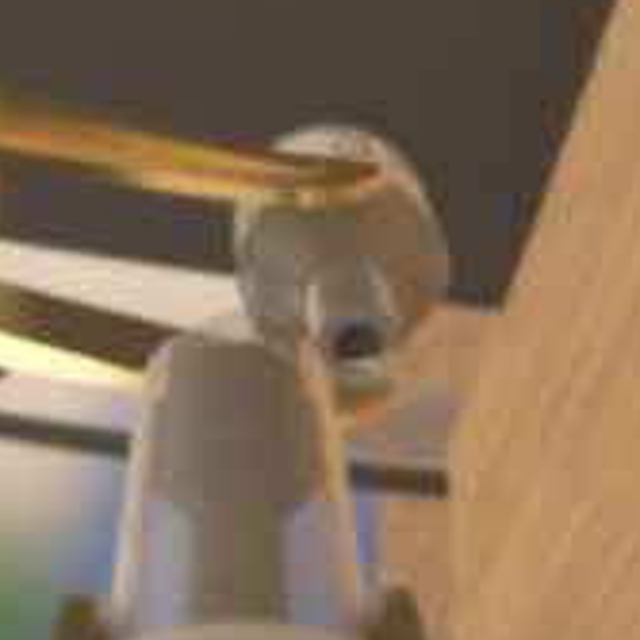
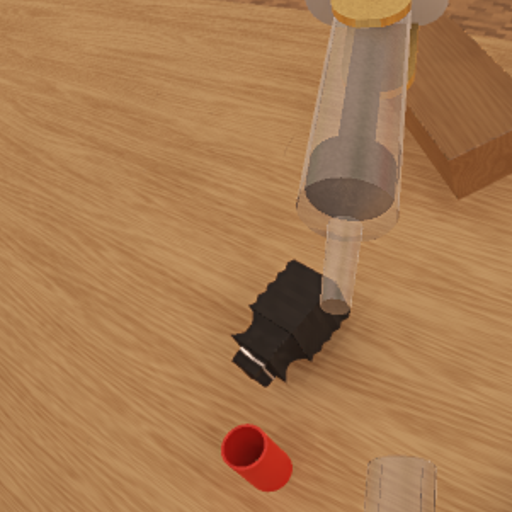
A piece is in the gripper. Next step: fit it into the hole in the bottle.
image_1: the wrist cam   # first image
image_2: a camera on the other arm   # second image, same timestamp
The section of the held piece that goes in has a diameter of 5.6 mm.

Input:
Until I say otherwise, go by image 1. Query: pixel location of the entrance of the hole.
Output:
(358, 347)
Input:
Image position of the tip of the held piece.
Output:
(234, 329)
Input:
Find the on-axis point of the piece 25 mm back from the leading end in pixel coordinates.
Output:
(236, 437)
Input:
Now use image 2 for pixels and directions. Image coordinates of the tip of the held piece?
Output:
(335, 306)
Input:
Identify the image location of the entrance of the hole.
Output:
(402, 465)
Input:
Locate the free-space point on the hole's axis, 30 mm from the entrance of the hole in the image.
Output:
(410, 294)
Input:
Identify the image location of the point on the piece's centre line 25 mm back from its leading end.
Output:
(351, 178)
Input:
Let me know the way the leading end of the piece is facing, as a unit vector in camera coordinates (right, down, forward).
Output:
[-0.06, 0.72, -0.70]
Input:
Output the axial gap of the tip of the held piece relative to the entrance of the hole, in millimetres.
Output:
19.1
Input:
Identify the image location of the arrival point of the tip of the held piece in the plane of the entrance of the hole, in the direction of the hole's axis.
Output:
(320, 429)
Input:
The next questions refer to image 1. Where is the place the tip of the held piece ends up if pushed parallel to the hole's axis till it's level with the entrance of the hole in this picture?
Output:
(233, 266)
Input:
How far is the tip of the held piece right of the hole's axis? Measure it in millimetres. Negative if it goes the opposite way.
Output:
-12.4
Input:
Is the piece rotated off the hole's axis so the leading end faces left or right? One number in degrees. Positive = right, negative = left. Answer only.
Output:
0
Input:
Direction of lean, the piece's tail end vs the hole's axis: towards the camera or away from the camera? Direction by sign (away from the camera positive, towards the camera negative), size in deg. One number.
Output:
0
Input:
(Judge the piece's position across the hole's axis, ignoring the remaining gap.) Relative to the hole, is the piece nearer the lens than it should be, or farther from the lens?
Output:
Nearer
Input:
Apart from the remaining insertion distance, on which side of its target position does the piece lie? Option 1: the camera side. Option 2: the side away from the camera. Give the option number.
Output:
1
